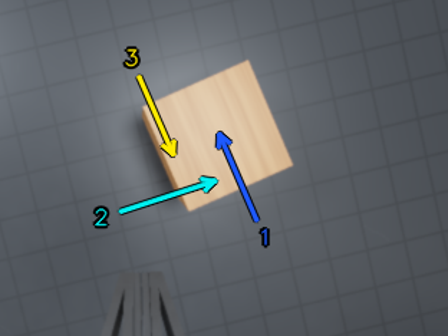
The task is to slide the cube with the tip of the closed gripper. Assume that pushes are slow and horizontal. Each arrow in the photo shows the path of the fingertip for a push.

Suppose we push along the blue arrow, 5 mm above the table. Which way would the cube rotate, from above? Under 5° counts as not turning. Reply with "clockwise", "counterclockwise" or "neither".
counterclockwise
